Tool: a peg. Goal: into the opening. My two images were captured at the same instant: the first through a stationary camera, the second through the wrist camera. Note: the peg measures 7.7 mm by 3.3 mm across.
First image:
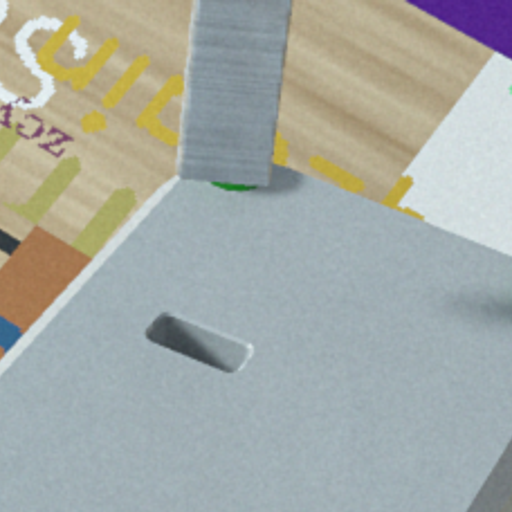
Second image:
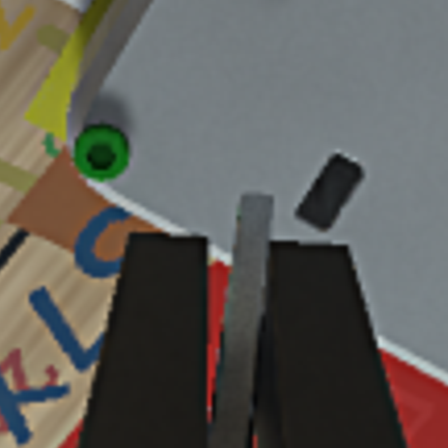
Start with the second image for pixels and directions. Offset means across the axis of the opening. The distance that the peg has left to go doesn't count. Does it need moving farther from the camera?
Yes.

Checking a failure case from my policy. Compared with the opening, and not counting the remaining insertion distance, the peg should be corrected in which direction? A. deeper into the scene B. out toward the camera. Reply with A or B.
A

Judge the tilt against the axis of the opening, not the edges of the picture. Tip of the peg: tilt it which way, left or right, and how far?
4.3° to the left

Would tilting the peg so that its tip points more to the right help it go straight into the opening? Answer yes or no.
no

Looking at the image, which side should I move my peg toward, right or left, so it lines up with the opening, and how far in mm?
Right, 7.9 mm

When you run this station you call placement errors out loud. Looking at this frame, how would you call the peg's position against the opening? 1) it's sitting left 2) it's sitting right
1

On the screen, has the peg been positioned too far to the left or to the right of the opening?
It has been positioned too far to the left.

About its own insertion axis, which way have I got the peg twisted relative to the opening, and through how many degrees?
Counterclockwise, through 26.8 degrees.
